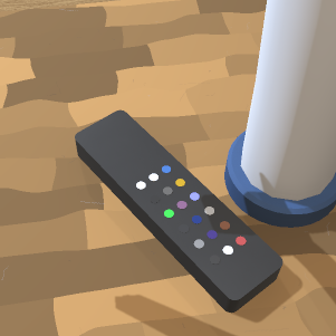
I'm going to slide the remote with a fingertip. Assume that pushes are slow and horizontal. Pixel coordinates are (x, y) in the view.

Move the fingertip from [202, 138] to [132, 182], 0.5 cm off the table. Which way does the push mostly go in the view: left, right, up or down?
left

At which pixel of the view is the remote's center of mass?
[170, 202]

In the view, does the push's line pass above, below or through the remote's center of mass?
Above it

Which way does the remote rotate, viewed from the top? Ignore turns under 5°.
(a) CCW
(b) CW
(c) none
a
